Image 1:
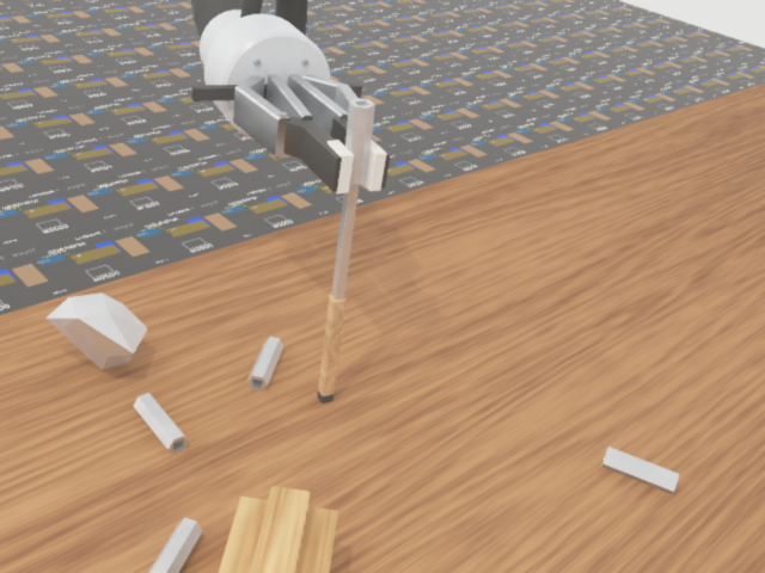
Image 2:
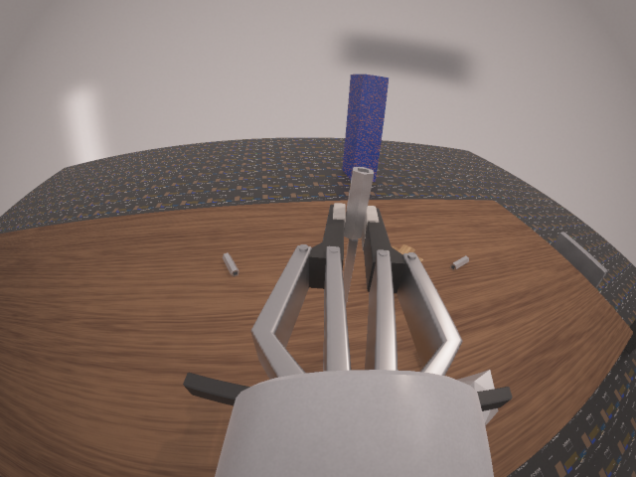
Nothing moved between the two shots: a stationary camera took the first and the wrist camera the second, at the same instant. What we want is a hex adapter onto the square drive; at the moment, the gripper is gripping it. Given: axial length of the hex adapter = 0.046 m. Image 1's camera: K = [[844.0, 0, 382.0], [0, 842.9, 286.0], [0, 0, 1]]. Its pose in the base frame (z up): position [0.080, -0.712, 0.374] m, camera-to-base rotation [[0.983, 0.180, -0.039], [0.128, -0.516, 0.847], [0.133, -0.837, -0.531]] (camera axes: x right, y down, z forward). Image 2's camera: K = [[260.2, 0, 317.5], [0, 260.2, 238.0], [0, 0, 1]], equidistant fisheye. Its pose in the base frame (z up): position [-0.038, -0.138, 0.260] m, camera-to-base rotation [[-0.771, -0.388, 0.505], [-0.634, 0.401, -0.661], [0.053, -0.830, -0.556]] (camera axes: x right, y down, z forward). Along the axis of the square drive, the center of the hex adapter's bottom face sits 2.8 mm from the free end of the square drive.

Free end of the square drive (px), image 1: (352, 183)
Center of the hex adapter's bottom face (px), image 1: (355, 179)
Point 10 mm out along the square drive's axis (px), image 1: (354, 168)
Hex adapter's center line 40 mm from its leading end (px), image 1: (361, 114)
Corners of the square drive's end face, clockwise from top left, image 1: (344, 182), (354, 181), (359, 185), (349, 186)
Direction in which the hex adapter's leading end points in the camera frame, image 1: [-0.10, 0.83, 0.55]
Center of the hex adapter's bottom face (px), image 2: (351, 234)
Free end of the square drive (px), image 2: (353, 238)
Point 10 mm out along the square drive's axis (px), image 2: (355, 225)
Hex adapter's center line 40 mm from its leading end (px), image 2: (361, 180)
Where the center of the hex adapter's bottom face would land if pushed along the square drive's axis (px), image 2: (351, 238)
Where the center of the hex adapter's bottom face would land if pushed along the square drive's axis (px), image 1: (354, 183)

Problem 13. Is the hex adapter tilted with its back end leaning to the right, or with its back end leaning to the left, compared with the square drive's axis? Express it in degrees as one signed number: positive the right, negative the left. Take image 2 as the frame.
2

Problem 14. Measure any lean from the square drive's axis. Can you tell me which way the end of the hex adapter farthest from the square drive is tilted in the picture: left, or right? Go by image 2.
Right

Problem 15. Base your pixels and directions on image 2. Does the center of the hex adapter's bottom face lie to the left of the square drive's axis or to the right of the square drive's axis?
Left

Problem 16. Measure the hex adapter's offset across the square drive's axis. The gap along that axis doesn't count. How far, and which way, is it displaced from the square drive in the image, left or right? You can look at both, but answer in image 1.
1 mm right
